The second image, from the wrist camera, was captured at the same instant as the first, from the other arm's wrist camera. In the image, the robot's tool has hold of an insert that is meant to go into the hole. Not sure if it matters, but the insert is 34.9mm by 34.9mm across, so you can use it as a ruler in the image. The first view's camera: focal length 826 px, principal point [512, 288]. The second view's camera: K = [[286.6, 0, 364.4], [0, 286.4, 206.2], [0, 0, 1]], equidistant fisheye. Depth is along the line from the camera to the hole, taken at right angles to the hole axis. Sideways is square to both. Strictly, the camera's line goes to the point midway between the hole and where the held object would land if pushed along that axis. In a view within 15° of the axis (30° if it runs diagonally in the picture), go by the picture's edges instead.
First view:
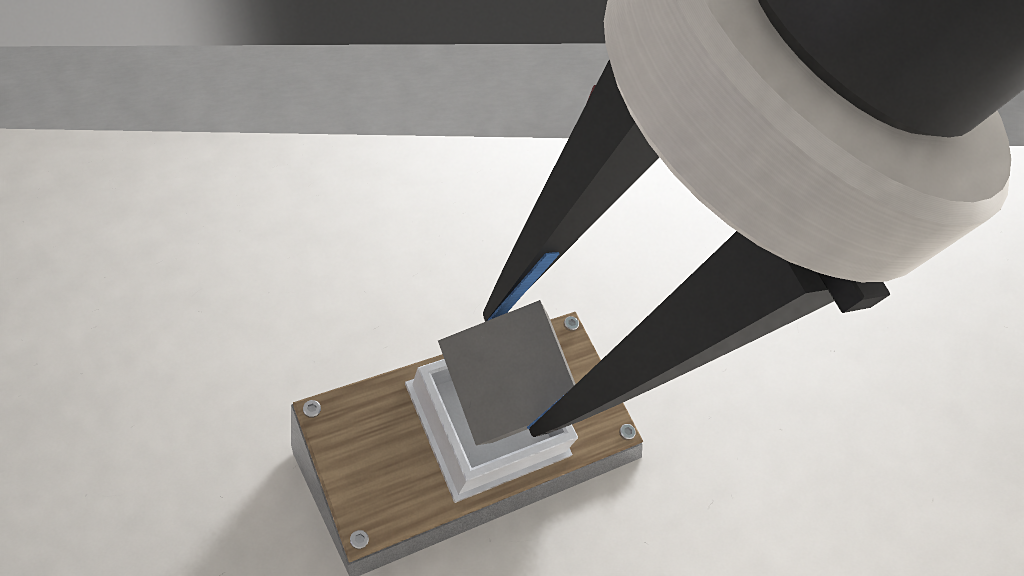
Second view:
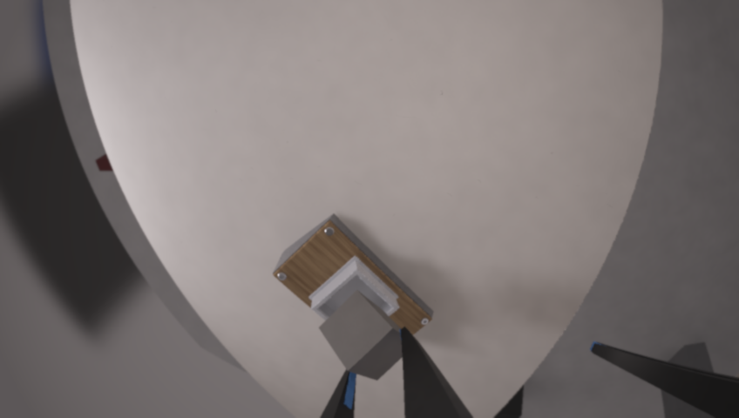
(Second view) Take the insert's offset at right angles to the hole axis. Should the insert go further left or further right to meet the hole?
right

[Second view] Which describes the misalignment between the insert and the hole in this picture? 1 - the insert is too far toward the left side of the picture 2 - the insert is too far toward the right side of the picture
1

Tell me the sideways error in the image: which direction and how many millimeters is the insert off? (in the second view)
Left, 3.3 mm

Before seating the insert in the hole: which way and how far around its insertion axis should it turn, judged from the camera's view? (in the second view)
counterclockwise 2.9°

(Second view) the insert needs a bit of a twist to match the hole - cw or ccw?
ccw

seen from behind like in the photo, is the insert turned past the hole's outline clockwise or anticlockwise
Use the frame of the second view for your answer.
clockwise

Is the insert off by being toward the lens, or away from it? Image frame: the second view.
Toward the lens, 3.8 mm.

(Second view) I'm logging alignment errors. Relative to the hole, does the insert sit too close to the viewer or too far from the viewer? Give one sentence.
It sits too close to the viewer.

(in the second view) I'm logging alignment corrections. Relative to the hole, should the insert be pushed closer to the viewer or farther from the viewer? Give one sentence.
It should be pushed farther from the viewer.

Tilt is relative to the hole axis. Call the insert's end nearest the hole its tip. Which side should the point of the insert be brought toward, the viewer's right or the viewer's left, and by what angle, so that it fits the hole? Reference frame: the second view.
The viewer's right, 24.3°

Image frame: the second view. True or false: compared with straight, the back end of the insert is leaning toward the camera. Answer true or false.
false
